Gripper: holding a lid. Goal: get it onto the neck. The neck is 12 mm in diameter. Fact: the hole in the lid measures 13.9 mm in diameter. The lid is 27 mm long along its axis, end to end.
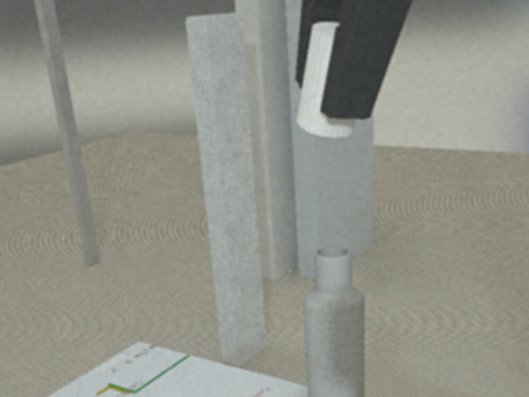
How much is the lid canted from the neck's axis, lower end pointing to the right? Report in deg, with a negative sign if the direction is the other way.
-13
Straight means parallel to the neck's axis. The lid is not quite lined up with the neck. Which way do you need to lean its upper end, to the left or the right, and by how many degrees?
To the left, 13°
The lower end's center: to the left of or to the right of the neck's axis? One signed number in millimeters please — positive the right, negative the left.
-1.1
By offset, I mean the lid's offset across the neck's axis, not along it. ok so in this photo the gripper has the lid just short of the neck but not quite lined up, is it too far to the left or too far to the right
too far to the left
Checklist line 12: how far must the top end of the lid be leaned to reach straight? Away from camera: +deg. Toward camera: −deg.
12°
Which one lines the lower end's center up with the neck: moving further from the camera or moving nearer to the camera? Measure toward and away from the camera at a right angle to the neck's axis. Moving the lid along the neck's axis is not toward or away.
nearer
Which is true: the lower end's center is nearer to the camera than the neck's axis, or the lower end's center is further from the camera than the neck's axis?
further
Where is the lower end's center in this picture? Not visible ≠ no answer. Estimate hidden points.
[325, 125]
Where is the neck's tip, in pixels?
[332, 251]
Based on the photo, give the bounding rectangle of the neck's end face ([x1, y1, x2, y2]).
[313, 245, 351, 258]
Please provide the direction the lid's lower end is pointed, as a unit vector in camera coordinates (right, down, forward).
[-0.15, 0.79, 0.60]
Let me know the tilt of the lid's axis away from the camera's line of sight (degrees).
70 degrees
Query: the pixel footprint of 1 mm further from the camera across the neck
1.1
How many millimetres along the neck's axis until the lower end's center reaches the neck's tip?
39.0 mm
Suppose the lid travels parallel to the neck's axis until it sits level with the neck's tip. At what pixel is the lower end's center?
[328, 248]
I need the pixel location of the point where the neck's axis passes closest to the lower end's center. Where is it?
[329, 126]
